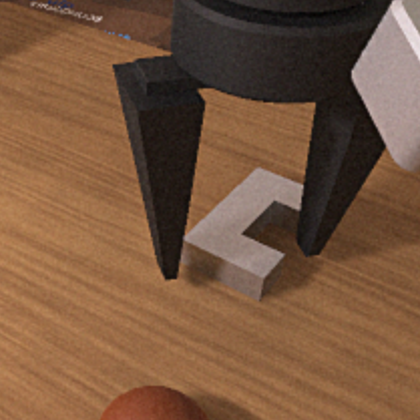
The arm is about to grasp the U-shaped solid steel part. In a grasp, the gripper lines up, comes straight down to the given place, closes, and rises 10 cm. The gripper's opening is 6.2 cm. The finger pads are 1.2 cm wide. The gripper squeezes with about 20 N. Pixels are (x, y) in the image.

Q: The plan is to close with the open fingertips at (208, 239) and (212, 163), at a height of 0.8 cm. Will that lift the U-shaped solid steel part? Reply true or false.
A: false
